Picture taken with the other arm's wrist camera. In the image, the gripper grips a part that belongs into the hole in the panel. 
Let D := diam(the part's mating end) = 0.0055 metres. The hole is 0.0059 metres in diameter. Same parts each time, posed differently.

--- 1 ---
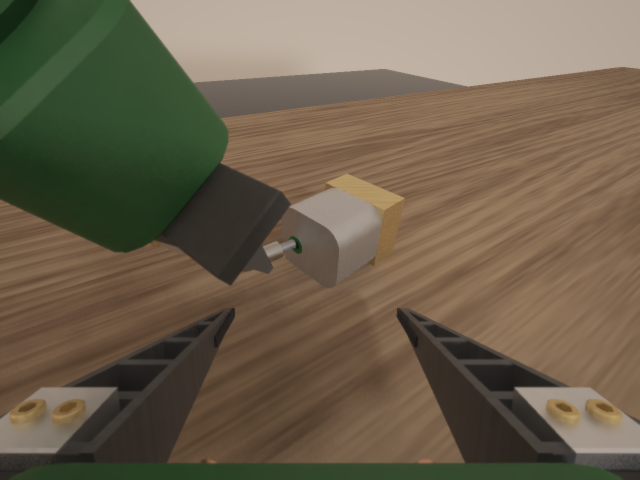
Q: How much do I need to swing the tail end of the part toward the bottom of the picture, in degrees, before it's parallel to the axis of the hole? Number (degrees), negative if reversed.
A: 5.4

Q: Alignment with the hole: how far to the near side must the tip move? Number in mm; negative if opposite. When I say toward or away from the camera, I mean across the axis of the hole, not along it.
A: -1.3
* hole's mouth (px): (295, 245)
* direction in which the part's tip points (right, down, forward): [0.79, -0.34, 0.51]

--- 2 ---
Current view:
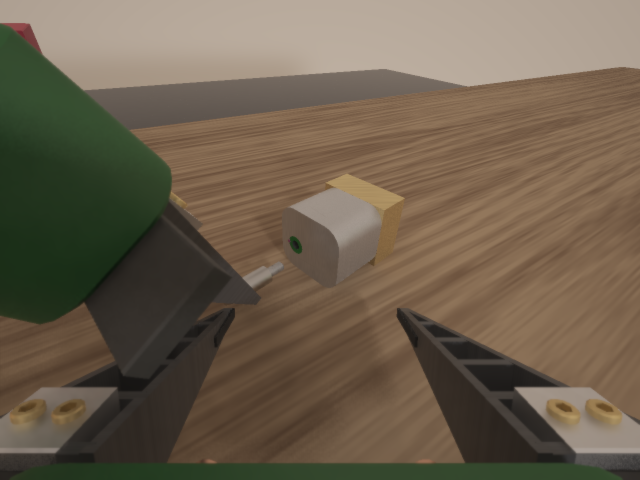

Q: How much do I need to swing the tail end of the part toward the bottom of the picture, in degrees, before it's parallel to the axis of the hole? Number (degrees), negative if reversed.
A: -0.6

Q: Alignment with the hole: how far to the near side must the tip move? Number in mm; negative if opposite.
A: -1.4
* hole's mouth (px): (295, 245)
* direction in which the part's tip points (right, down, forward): [0.69, -0.40, 0.60]

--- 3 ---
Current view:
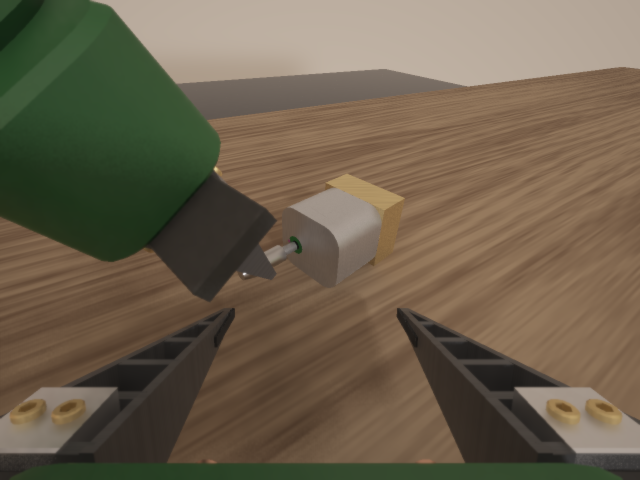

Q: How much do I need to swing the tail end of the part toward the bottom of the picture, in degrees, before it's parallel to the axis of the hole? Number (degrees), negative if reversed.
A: 0.0

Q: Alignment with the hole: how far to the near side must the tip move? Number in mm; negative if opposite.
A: 0.0
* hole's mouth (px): (295, 245)
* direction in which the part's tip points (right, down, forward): [0.71, -0.40, 0.58]

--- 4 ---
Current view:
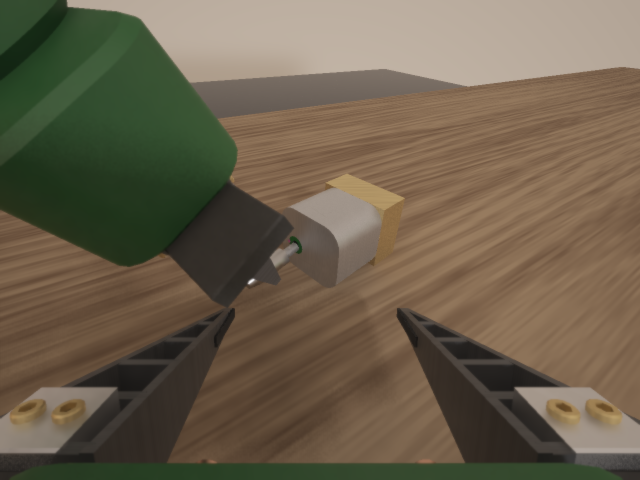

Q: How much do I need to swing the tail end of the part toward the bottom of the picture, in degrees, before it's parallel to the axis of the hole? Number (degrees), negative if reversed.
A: -7.4

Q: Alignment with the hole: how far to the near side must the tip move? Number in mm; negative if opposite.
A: -1.0
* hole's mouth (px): (295, 245)
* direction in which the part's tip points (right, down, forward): [0.66, -0.52, 0.54]

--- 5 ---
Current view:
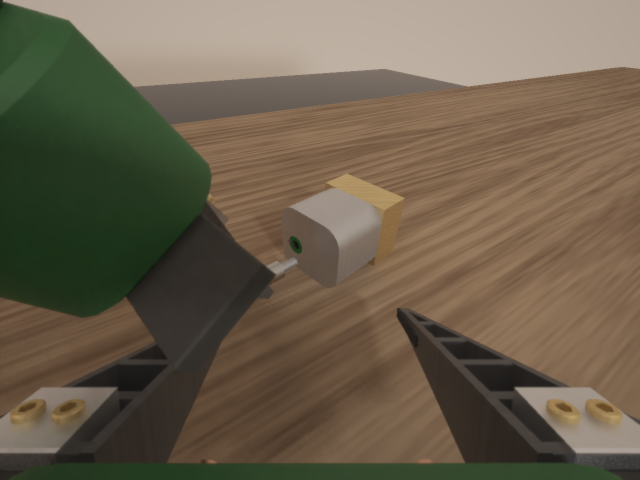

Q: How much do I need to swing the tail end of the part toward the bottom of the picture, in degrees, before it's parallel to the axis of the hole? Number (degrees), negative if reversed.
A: 2.3

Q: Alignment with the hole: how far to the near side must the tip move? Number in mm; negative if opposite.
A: -7.4
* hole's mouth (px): (295, 245)
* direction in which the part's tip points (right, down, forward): [0.76, -0.39, 0.51]

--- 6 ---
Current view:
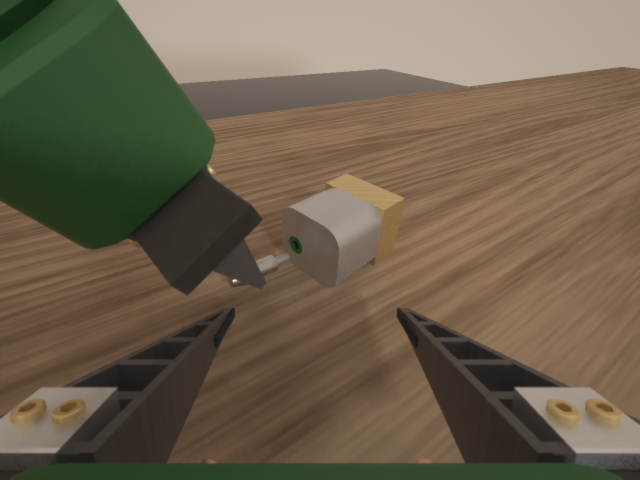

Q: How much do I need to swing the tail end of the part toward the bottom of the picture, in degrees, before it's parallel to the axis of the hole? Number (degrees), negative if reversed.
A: 5.0

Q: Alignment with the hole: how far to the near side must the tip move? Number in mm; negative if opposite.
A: 3.7
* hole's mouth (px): (295, 245)
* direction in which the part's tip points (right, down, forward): [0.73, -0.31, 0.61]

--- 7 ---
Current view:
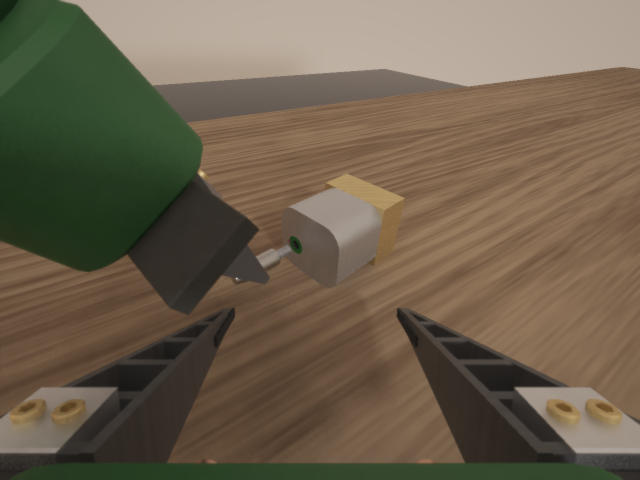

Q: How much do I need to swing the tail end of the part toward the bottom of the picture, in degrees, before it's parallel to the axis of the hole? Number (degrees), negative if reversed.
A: 0.0

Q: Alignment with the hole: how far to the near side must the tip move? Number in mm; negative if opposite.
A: 0.0
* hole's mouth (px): (295, 245)
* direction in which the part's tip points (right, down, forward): [0.71, -0.40, 0.58]

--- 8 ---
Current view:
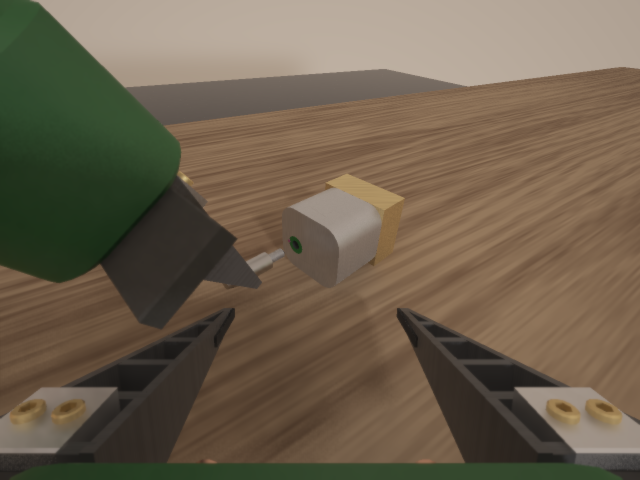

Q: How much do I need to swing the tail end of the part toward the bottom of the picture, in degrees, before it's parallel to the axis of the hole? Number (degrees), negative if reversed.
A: 0.0

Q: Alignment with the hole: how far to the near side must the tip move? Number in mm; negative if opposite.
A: 0.0
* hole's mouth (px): (295, 245)
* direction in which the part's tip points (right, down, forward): [0.71, -0.40, 0.58]
